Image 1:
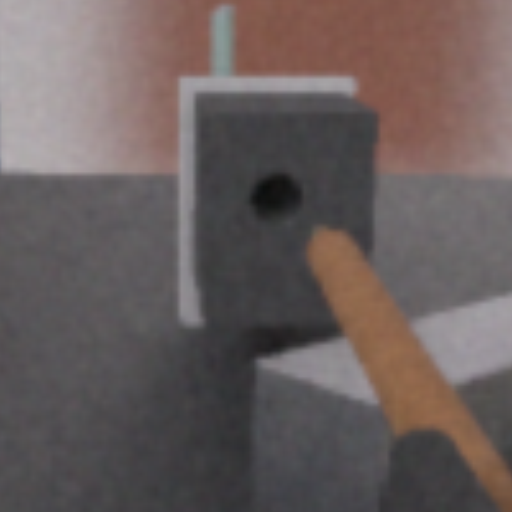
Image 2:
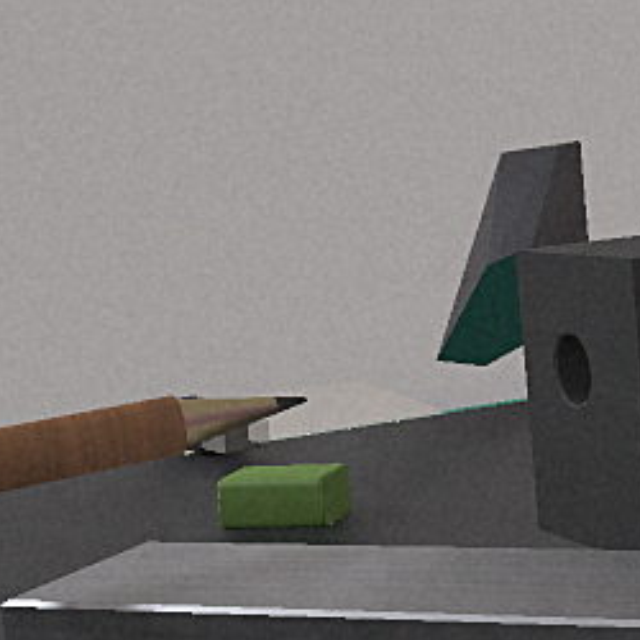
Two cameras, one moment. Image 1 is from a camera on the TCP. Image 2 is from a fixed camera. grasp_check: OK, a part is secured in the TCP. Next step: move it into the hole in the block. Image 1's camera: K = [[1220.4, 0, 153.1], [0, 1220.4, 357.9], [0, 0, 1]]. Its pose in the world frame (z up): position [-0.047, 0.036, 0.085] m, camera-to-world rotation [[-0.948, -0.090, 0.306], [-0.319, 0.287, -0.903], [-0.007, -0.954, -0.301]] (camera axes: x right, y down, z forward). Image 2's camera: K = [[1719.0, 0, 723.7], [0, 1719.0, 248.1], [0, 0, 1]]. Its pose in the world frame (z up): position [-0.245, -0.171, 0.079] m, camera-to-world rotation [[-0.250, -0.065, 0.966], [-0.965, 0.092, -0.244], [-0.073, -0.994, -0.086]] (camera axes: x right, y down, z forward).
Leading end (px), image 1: (316,227)
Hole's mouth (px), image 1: (277,199)
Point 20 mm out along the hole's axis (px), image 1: (288,218)
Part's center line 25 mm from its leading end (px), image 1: (338,265)
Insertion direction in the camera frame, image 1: [-0.01, -0.30, 0.95]
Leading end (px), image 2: (305,399)
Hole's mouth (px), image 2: (571,370)
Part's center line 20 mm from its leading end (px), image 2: (157,428)
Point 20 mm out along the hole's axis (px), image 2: (449,390)
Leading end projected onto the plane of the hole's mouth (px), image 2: (577,354)
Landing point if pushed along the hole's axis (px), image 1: (288,187)
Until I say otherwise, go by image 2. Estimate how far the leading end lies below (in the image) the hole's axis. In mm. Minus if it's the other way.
-2.1
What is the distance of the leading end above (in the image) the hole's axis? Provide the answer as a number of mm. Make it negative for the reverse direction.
+2.1
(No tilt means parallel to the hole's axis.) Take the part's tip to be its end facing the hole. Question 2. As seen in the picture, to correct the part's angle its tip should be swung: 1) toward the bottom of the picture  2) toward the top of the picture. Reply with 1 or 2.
1
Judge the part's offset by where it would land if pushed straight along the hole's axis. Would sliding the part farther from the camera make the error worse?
No
